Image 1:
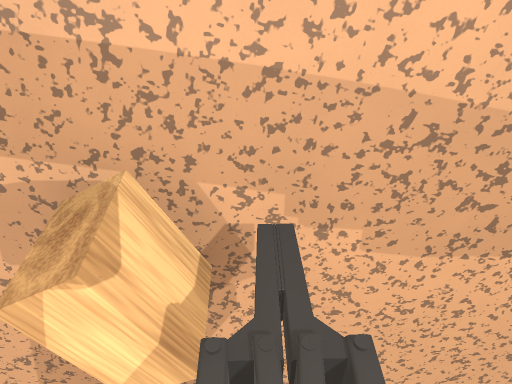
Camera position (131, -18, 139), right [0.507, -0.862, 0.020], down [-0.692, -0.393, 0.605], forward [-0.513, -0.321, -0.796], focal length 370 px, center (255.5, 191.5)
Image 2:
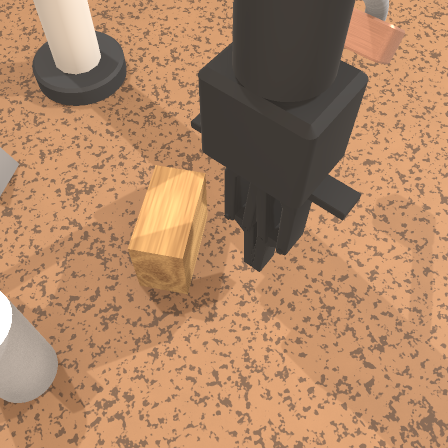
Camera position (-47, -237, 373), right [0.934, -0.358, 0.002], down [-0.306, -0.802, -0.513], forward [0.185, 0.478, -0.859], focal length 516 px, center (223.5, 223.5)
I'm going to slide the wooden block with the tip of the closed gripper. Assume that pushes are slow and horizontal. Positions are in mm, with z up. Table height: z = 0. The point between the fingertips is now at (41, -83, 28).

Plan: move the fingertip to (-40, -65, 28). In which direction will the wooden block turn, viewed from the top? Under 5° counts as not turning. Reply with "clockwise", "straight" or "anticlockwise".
clockwise

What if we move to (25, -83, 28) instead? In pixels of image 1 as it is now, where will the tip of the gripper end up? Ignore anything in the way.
(255, 262)

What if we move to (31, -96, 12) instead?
(284, 239)

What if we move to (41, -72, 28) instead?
(253, 231)
